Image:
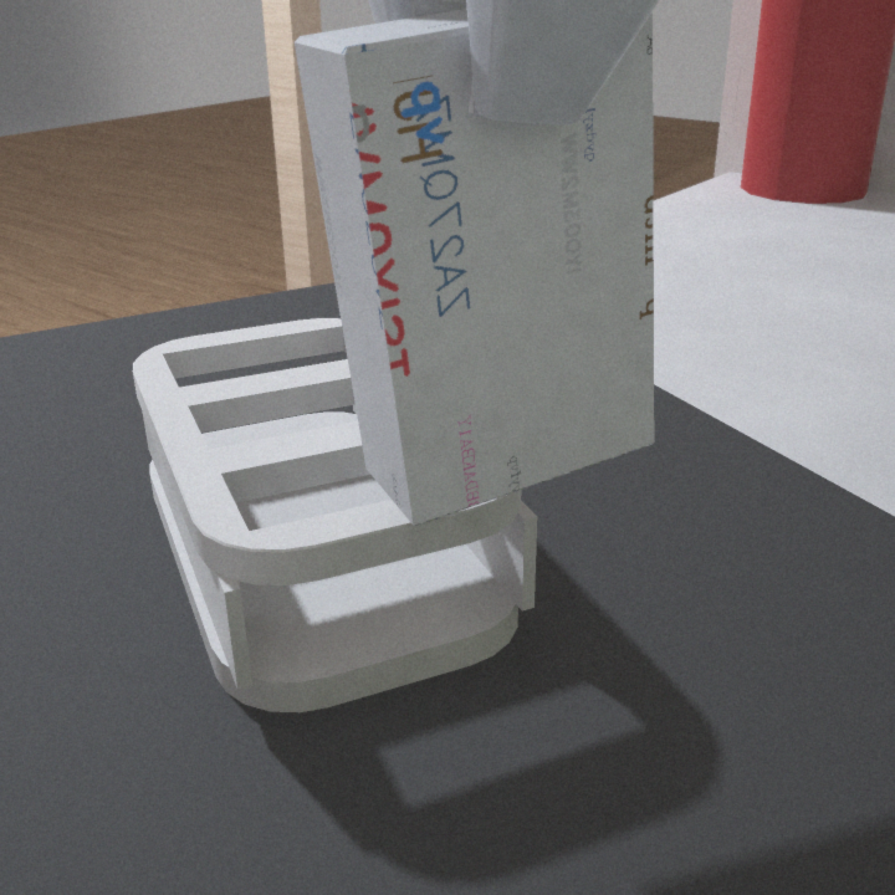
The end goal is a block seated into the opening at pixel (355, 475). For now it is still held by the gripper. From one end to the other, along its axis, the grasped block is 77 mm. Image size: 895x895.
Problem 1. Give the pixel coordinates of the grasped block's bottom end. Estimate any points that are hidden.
(509, 459)

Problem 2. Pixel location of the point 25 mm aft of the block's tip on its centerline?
(498, 336)

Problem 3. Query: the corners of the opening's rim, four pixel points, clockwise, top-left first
(220, 473), (444, 428), (492, 476), (249, 531)

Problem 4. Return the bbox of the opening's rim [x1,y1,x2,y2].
[220, 428, 492, 531]

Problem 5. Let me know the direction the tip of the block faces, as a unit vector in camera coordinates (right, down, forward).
[0.10, 0.87, 0.49]

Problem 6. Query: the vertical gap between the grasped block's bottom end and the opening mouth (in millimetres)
12.7

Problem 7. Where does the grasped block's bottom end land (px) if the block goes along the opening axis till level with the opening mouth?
(508, 517)

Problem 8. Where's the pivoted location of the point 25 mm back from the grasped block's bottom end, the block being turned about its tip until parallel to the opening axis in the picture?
(511, 334)

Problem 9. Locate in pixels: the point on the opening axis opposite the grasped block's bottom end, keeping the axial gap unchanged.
(352, 420)

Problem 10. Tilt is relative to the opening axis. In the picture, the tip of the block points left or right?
right

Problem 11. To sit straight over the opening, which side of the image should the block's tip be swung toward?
Left

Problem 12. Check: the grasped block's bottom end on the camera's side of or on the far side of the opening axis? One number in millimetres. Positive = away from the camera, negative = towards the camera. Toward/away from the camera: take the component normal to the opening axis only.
-18.6

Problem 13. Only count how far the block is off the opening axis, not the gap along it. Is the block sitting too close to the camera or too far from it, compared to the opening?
Too close

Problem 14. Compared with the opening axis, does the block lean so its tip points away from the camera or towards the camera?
Away

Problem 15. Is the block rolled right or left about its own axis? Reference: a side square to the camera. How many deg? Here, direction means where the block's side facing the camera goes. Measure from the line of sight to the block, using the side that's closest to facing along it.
25° right

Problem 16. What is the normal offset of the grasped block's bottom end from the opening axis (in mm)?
35.7
